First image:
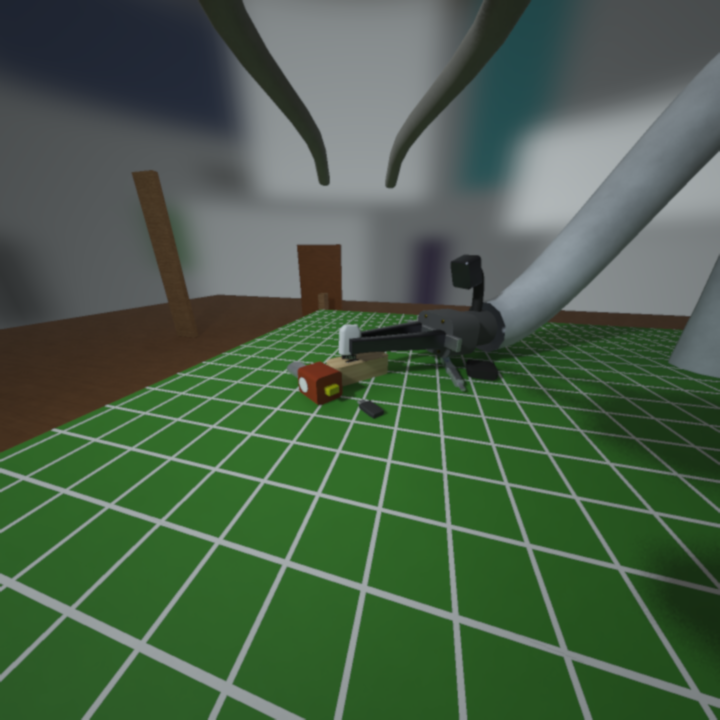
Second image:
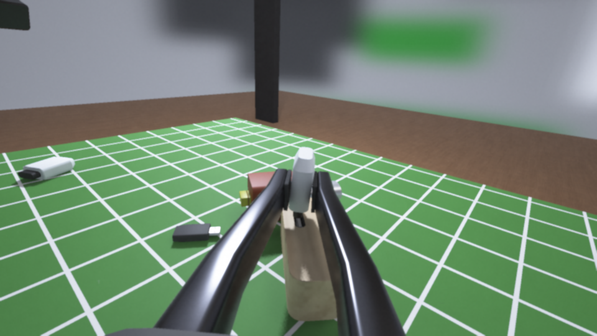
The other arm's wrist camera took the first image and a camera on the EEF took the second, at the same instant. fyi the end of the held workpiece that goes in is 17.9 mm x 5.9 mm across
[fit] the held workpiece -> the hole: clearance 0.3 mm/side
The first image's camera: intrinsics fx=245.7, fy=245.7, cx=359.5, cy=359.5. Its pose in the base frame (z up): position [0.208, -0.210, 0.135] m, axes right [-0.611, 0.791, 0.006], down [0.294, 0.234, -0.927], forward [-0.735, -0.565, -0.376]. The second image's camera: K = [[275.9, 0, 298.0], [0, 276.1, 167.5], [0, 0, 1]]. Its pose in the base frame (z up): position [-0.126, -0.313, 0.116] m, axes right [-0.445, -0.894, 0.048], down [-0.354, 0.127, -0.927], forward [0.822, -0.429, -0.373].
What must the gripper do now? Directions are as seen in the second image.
Swing the held workpiece's upper end 4 deg left and 6 deg farther from the camera, pivoting on its tip. Roll it 10 deg counterclockwise, as seen from its upper end. Shift the held workpiece 1 mm right and 5 mm closer to the camera. Then push it straight in.

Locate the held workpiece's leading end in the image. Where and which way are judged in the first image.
(348, 358)

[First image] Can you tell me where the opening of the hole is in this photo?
(352, 360)

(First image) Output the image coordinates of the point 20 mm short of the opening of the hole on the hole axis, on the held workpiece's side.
(352, 344)

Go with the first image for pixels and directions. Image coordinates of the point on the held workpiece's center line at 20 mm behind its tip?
(349, 341)

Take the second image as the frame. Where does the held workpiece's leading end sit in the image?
(298, 209)

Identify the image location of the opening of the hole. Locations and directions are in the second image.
(298, 218)

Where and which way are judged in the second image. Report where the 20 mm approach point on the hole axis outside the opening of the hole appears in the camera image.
(300, 189)

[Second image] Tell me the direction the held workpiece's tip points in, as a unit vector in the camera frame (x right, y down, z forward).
[-0.11, 0.88, 0.46]

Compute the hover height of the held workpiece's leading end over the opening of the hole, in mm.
4

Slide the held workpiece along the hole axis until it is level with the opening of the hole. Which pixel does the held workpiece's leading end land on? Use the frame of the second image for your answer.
(298, 214)

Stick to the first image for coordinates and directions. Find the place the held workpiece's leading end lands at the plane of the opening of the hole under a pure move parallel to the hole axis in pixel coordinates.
(348, 361)
